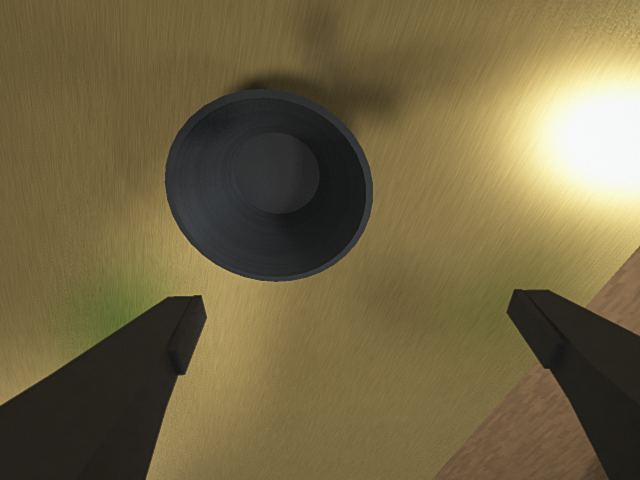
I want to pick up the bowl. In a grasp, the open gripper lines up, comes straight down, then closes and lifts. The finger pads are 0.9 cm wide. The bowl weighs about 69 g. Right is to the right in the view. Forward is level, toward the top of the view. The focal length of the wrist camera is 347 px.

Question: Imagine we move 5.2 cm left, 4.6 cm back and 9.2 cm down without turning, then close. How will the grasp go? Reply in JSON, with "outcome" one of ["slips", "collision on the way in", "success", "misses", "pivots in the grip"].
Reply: {"outcome": "collision on the way in"}

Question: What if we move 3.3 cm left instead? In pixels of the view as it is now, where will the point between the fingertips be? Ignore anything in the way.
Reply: (242, 303)

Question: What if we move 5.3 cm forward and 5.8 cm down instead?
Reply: (349, 80)
